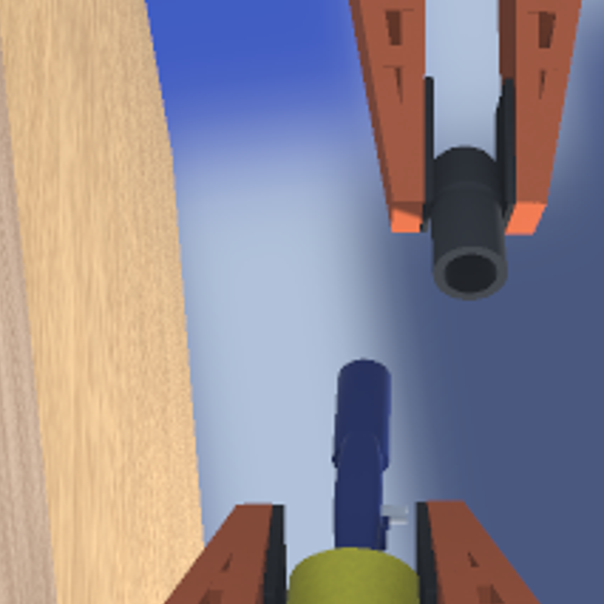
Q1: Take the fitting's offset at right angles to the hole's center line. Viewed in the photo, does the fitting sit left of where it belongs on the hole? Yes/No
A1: Yes
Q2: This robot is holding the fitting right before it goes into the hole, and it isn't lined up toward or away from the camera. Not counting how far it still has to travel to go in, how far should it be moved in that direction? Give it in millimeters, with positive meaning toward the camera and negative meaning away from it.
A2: +8 mm
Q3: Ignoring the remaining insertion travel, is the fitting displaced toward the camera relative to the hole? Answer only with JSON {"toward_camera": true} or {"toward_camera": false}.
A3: {"toward_camera": false}
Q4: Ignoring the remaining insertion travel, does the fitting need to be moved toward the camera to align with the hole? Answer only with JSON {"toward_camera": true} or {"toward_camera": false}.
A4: {"toward_camera": true}
